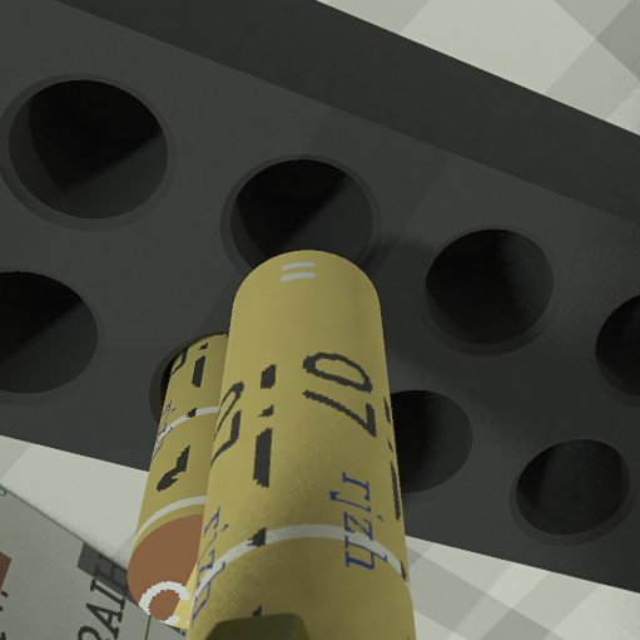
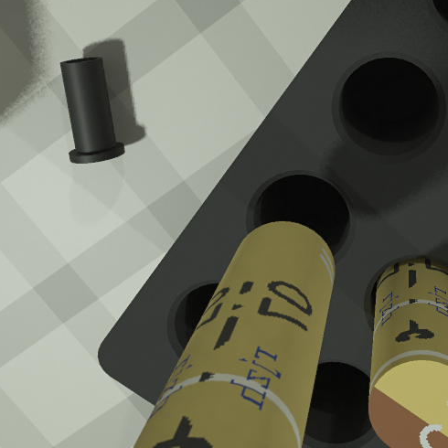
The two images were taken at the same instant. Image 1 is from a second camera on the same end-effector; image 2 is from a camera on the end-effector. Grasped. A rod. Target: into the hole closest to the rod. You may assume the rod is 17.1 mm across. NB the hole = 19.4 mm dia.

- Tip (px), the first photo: [307, 315]
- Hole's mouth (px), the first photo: [302, 228]
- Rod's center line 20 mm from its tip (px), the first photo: [305, 413]
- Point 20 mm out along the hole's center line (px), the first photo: [300, 298]
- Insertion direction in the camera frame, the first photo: [-0.20, -0.39, 0.90]
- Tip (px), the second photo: [284, 269]
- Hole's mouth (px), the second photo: [301, 223]
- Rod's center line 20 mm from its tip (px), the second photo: [264, 326]
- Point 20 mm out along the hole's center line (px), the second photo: [286, 263]
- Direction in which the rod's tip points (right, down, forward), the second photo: [0.03, -0.22, 0.97]
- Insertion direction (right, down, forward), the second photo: [0.03, -0.22, 0.97]
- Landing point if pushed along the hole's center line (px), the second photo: [302, 219]
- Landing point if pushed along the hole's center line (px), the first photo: [308, 228]
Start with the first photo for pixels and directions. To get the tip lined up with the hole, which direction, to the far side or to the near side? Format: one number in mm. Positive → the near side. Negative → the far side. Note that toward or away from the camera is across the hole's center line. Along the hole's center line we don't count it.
0.0
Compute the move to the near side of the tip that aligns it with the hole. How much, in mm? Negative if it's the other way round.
0.0
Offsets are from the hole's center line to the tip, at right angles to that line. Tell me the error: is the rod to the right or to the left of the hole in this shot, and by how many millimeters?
To the right, 0.8 millimeters
